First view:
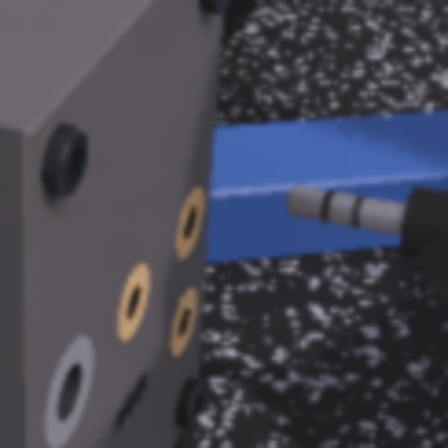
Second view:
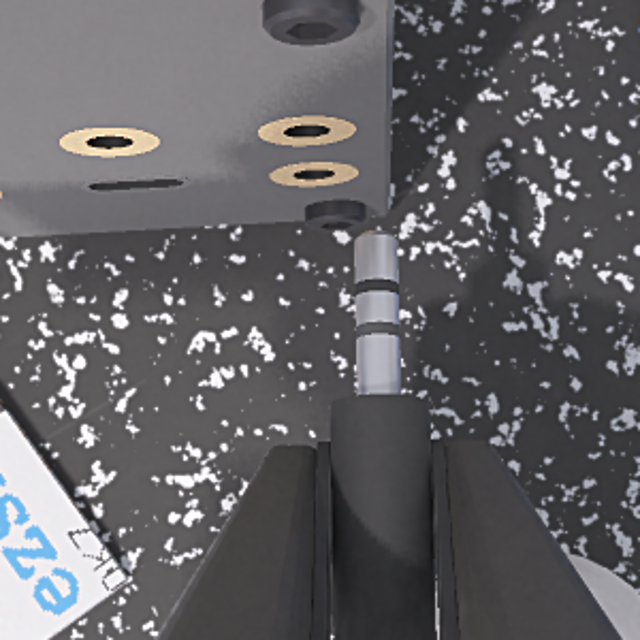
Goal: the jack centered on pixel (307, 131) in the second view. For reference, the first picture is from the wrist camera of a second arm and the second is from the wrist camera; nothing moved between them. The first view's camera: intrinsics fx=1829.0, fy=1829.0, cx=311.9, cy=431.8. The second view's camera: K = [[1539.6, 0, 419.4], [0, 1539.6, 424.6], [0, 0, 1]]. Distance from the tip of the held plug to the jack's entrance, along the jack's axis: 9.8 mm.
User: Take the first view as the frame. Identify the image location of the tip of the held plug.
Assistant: (290, 199)
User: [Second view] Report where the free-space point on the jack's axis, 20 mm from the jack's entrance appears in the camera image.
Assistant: (321, 369)
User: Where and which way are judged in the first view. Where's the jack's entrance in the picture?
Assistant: (190, 223)
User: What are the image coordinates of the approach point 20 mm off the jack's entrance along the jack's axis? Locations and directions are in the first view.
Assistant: (361, 268)
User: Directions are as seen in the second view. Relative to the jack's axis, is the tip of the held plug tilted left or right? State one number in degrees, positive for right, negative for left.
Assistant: 2
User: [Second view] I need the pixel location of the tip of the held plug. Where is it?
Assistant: (375, 235)
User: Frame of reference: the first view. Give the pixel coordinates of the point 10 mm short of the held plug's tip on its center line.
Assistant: (375, 215)
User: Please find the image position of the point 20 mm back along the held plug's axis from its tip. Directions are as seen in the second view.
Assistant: (381, 480)
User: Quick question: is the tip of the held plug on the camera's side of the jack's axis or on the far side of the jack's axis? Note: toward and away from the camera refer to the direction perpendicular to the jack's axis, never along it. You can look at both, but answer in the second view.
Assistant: camera's side
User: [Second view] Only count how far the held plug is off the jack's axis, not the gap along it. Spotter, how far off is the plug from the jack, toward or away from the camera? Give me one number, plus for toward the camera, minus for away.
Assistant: +3.0 mm
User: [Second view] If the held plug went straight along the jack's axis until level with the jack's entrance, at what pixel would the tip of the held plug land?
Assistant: (368, 117)
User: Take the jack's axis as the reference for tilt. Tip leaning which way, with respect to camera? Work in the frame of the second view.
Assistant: Away from the camera.
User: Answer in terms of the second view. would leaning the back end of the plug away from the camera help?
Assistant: yes
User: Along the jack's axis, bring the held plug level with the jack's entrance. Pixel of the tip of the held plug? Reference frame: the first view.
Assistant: (207, 178)
